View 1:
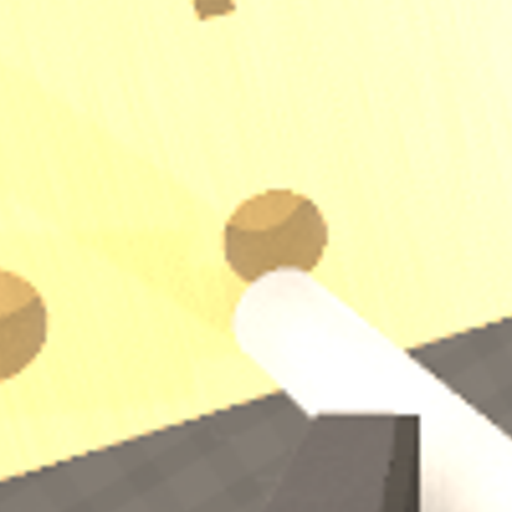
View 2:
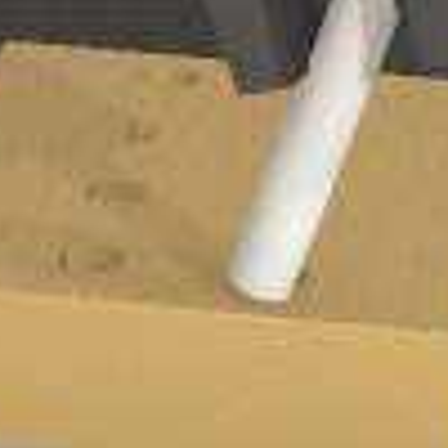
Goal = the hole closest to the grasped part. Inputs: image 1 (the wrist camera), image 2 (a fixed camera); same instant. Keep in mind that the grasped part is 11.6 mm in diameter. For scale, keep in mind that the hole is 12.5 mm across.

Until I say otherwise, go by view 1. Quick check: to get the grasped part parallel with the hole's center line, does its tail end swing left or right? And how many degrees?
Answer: Left, 17°
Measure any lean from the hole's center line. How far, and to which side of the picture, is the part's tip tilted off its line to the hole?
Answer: 17° to the left
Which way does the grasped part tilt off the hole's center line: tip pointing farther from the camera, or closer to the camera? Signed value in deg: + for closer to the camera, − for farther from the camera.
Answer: 5
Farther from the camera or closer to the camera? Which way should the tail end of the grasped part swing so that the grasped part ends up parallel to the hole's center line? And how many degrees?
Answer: Closer, 5°
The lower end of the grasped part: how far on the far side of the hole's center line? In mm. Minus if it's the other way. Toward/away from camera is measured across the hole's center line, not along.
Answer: 8.6
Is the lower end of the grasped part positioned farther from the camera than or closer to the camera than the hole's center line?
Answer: Farther
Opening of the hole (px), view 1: (275, 238)
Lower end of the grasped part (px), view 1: (278, 314)
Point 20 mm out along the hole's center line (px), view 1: (299, 307)
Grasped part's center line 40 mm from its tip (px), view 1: (451, 469)
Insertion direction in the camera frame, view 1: [-0.29, -0.22, 0.93]
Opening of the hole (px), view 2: (276, 274)
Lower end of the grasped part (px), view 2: (259, 282)
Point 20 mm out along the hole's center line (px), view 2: (281, 169)
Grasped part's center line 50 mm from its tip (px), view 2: (354, 37)
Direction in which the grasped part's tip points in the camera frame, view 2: [-0.33, 0.86, 0.38]
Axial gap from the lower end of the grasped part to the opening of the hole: 1.9 mm
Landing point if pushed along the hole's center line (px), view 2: (258, 292)
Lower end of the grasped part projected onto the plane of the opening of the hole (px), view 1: (276, 308)
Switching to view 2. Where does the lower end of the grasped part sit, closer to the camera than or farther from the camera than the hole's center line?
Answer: Closer
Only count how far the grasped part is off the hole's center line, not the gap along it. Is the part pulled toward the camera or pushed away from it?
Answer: pulled
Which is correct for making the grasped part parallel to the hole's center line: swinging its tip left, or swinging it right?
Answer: Right
